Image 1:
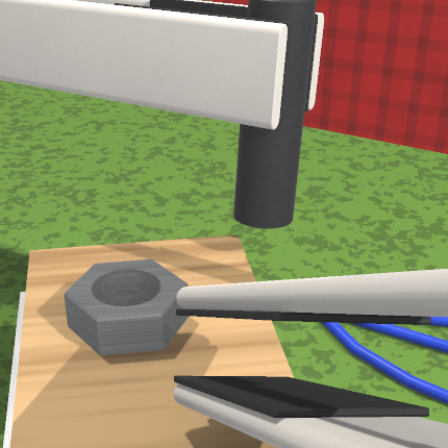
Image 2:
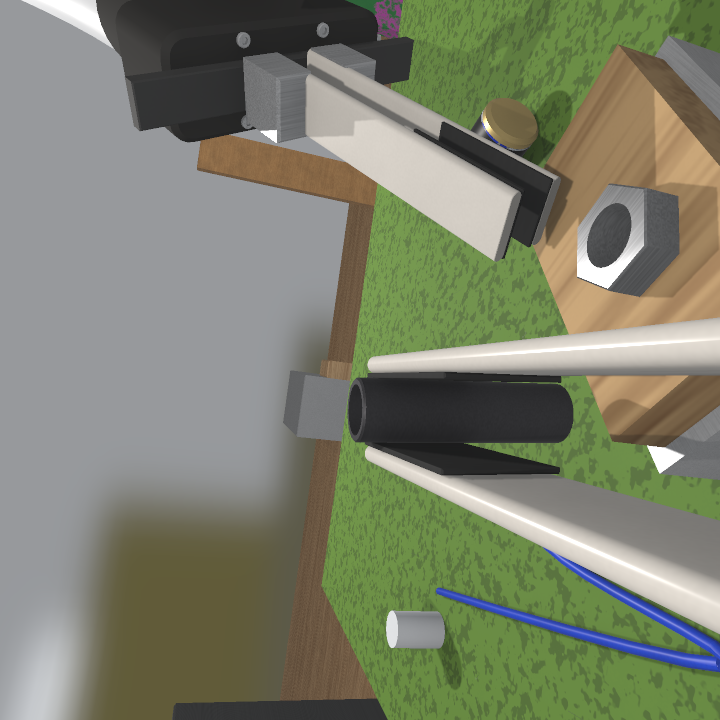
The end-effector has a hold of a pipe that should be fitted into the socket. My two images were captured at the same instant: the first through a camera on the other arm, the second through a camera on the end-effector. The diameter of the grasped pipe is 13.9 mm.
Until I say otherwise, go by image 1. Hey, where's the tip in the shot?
[263, 217]
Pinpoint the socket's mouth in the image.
[126, 287]
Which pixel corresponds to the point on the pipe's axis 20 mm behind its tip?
[270, 133]
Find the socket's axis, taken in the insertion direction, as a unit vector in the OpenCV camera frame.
[0.03, 0.85, 0.52]
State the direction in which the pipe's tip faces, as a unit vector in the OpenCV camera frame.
[-0.02, 0.89, 0.46]
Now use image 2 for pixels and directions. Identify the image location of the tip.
[555, 413]
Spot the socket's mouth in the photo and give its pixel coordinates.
[607, 235]
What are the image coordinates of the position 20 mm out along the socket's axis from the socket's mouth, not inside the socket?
[528, 217]
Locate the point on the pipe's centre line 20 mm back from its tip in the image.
[478, 411]
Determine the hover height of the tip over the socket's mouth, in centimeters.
0.08
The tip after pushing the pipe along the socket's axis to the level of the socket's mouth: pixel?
[558, 413]
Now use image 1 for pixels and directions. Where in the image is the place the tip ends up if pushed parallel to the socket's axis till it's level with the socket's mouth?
[262, 220]
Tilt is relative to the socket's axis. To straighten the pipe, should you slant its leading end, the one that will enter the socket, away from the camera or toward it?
away
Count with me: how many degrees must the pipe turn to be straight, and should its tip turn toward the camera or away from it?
5 degrees, away from the camera.
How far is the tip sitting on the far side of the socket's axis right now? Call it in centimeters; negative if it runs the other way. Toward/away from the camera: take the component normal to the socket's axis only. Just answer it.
2.92
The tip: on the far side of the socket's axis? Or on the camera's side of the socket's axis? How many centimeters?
2.92 cm to the far side
